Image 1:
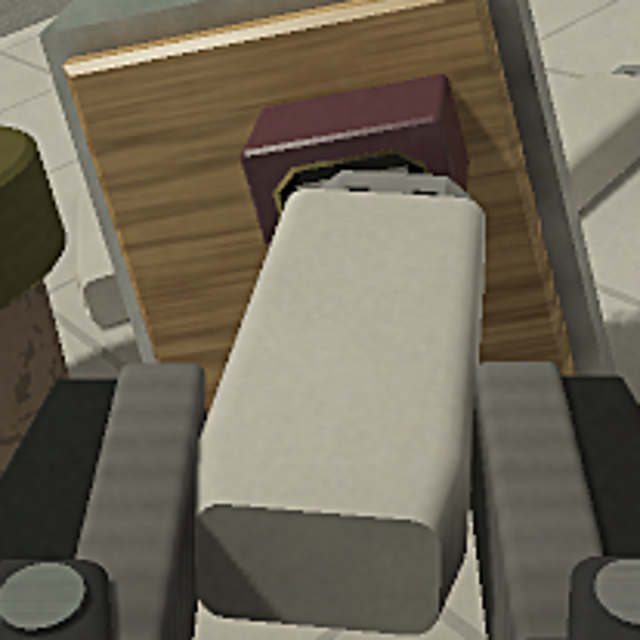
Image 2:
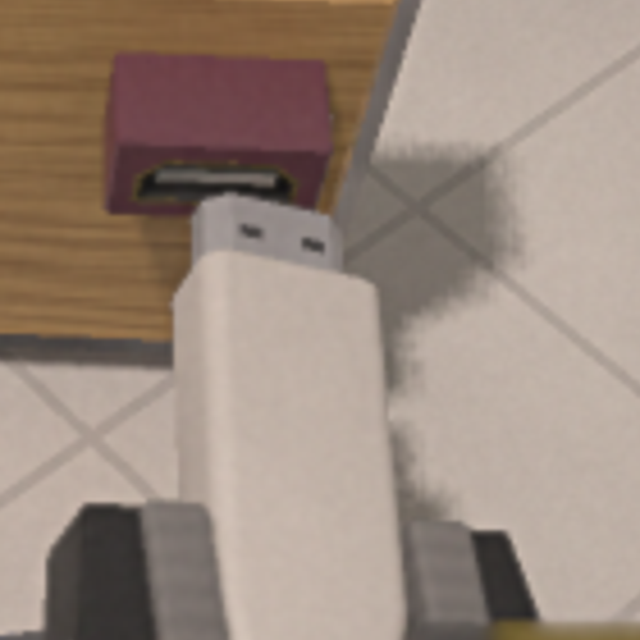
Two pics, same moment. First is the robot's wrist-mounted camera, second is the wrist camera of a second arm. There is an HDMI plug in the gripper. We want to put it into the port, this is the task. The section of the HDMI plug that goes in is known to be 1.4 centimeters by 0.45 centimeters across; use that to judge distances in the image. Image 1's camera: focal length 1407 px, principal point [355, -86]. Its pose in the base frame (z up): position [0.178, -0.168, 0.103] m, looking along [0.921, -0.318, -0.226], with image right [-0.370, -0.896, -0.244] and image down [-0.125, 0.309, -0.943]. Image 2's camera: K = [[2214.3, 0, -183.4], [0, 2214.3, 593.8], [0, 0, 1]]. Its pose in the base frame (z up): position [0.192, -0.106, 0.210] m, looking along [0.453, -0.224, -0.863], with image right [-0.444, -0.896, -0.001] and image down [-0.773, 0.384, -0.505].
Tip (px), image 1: [394, 194]
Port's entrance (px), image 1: [351, 185]
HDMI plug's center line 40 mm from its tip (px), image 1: [338, 464]
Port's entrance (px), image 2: [216, 184]
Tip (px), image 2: [269, 217]
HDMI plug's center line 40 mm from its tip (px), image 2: [292, 582]
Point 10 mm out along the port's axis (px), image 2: [220, 266]
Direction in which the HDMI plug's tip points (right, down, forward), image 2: [0.06, -0.86, 0.50]
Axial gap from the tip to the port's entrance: 4.1 mm
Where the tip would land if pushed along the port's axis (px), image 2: [267, 184]
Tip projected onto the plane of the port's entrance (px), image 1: [398, 175]

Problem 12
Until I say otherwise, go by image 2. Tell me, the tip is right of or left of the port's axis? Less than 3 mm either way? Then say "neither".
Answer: Right

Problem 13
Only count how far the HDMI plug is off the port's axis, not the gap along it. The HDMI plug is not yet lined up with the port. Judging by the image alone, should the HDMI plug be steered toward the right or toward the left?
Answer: Toward the left

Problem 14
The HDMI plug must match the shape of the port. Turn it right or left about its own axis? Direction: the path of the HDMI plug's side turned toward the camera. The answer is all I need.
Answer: Left

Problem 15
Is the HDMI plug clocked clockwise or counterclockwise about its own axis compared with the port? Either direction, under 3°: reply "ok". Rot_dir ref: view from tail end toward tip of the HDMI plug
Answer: Clockwise

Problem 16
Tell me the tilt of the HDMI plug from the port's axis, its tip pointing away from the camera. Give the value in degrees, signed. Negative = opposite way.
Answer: 0

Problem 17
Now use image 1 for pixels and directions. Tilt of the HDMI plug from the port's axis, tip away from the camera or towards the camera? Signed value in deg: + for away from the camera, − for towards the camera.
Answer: 0

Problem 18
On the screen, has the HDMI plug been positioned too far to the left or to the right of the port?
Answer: It has been positioned too far to the right.

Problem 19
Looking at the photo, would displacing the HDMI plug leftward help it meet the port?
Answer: Yes
